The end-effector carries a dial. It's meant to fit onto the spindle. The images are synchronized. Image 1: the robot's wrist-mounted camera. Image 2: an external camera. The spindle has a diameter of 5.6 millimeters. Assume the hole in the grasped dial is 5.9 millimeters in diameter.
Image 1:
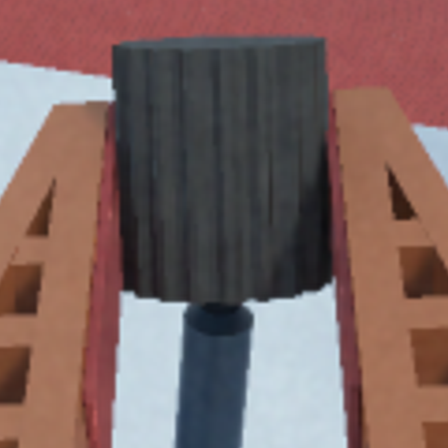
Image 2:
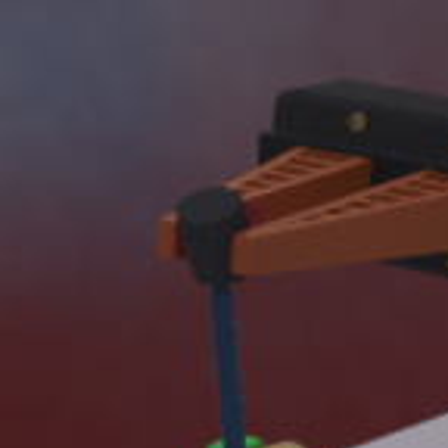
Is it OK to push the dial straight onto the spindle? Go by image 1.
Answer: Not yet. Swing the dial's tail end 6 degrees right and 23 degrees closer to the camera, pivoting on its lower end. Move the dial 3.1 mm farther from the camera. Then push it straight on.
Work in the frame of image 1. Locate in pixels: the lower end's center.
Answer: (226, 283)
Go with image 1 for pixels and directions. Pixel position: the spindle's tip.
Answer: (219, 303)
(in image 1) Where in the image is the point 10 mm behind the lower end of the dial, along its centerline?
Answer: (222, 153)
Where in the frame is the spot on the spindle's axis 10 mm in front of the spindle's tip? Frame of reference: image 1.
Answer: (228, 195)
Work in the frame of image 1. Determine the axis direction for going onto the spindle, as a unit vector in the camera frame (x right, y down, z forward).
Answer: [-0.06, 0.85, 0.52]
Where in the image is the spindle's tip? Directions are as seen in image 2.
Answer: (220, 286)
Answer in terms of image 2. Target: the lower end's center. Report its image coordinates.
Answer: (226, 267)
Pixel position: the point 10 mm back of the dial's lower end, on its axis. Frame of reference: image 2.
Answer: (216, 233)
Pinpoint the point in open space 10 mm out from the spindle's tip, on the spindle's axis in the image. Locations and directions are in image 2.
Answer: (217, 245)
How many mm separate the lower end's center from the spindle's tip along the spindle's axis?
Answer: 4.0 mm
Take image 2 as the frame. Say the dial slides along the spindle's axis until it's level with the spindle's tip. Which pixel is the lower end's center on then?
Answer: (227, 283)
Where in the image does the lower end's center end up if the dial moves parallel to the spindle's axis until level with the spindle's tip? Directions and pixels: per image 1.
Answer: (222, 326)
